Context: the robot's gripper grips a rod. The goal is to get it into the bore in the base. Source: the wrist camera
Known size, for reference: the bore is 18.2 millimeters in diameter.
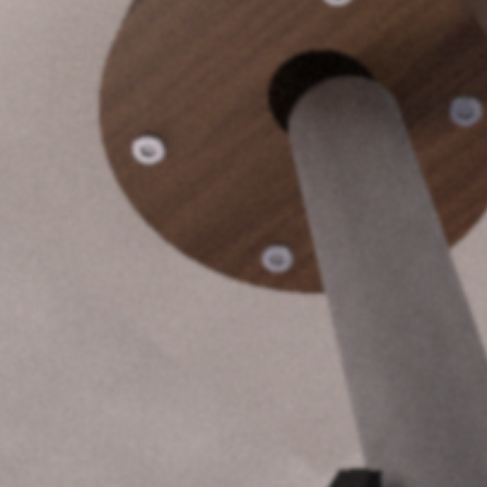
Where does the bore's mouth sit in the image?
(323, 98)
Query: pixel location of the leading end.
(344, 125)
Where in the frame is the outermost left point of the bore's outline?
(267, 90)
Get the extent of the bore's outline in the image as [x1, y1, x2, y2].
[267, 49, 379, 146]
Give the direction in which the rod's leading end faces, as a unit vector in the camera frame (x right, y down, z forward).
[-0.23, -0.44, 0.87]
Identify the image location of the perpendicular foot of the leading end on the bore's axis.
(321, 110)
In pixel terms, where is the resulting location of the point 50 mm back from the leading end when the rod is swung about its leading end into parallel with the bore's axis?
(316, 328)
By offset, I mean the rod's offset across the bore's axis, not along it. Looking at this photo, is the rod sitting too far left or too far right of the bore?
It's sitting too far right.
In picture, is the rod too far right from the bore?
Yes
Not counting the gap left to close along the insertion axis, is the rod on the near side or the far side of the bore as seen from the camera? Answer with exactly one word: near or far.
far
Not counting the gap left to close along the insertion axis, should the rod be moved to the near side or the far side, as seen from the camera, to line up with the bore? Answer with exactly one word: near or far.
near
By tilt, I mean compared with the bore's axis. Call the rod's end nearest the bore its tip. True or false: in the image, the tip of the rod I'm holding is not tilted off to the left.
False
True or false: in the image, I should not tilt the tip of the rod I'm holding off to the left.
True
